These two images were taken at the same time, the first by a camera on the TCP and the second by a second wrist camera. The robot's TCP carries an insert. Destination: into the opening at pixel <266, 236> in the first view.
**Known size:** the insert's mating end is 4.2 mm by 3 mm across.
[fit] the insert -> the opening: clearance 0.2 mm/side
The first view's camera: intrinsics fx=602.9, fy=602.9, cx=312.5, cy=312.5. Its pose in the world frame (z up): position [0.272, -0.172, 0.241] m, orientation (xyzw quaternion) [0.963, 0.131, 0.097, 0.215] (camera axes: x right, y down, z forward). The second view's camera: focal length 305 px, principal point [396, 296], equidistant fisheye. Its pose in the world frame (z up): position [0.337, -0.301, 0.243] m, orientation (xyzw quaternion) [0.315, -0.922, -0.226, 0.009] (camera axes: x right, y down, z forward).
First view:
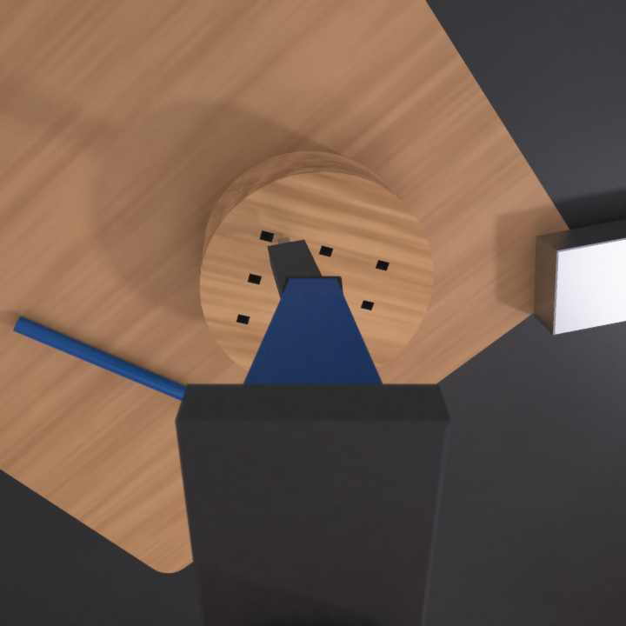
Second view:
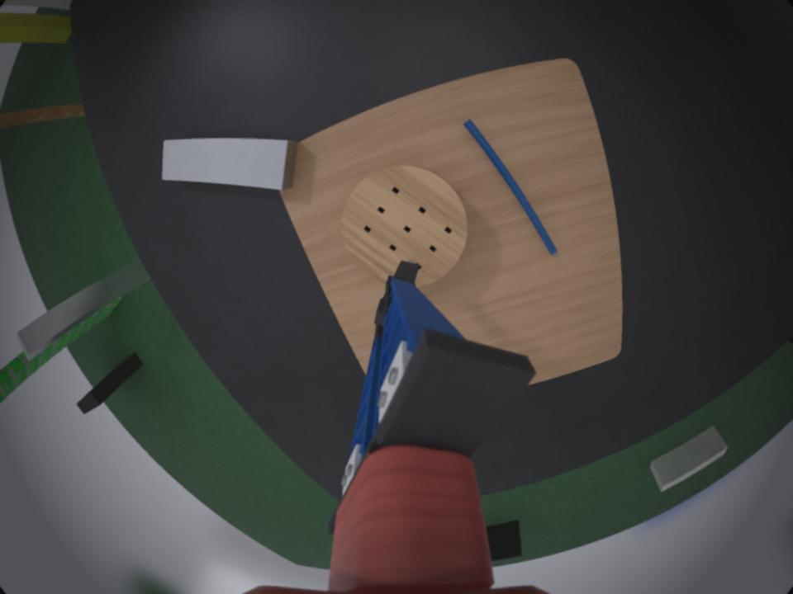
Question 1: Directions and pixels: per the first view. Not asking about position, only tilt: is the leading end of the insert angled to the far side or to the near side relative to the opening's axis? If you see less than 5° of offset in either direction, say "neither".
neither
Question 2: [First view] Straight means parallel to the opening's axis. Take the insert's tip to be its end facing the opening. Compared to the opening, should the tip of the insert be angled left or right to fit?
Right.
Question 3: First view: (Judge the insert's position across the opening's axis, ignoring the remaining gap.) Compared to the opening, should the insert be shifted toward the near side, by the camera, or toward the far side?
Toward the near side, 2.8 mm.
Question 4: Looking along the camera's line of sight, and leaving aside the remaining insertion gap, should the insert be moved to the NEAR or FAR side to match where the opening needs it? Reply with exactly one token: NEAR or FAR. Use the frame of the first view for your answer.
NEAR
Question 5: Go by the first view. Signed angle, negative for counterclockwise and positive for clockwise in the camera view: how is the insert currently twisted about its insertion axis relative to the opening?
-25°
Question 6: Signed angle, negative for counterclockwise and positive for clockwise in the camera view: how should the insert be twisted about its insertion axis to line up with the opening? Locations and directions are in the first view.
25°
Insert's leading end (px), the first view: [283, 241]
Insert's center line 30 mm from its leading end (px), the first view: [295, 272]
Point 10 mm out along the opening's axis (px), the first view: [268, 246]
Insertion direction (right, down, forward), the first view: [-0.13, -0.44, 0.89]
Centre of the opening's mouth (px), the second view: [418, 266]
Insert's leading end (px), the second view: [411, 262]
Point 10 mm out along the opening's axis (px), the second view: [417, 271]
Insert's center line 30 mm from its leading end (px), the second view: [405, 277]
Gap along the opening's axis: 1.5 mm
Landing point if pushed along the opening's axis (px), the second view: [411, 261]
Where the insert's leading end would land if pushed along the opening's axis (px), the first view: [283, 240]
